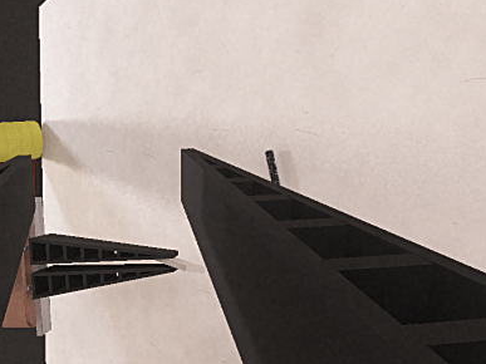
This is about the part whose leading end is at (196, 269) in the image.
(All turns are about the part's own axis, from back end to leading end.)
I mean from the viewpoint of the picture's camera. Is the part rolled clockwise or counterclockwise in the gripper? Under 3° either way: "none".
Clockwise
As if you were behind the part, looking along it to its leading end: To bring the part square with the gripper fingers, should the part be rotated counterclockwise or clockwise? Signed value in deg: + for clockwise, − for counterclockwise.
11.9
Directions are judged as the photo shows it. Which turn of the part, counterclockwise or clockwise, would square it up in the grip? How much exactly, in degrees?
Counterclockwise, 11.9°
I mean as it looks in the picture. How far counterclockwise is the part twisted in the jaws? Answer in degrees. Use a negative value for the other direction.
-11.9
